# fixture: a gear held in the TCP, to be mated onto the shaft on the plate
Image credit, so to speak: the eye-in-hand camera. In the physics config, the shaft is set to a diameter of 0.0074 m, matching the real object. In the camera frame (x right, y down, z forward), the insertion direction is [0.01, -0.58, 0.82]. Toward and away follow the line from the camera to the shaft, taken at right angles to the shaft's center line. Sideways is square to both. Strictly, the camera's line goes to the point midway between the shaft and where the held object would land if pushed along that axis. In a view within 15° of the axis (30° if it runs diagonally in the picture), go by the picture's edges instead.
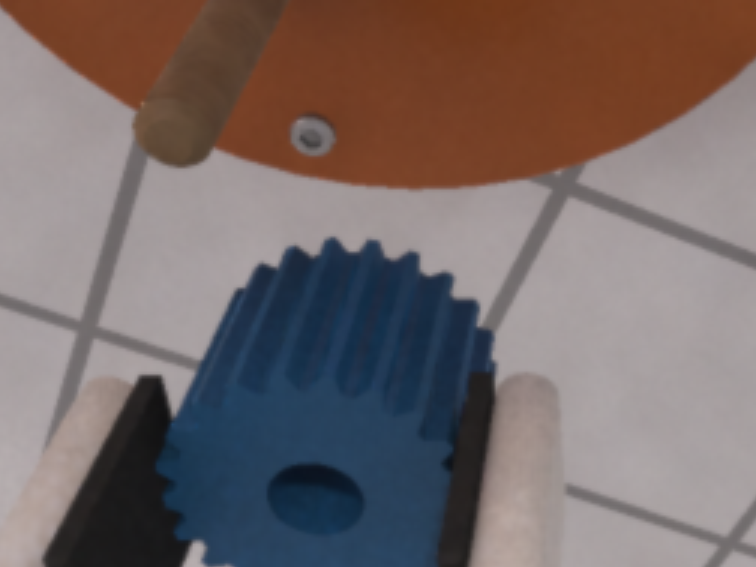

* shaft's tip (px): (168, 141)
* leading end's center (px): (361, 352)
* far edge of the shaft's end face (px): (162, 160)
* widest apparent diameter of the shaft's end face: 52 px
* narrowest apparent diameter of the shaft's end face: 40 px
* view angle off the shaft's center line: 37 degrees
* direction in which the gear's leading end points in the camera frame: [0.01, -0.53, 0.85]
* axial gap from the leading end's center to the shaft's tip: 2.9 mm
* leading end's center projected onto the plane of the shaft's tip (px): (366, 334)
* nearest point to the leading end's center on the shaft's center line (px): (159, 158)
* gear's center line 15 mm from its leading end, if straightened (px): (331, 461)
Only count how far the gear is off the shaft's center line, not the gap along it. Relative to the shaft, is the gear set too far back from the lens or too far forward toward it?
Too far back from the lens, 13.7 mm.
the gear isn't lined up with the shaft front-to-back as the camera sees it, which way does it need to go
forward, toward the camera
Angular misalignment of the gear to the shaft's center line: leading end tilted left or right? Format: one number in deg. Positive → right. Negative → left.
2
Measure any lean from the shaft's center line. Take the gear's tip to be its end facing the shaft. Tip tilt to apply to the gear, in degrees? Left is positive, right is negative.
+2°
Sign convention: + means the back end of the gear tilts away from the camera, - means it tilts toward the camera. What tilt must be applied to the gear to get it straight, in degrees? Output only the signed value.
+3
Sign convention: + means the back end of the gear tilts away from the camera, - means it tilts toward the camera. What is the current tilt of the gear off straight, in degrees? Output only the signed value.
-3
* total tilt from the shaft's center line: 4 degrees
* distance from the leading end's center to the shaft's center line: 27.3 mm
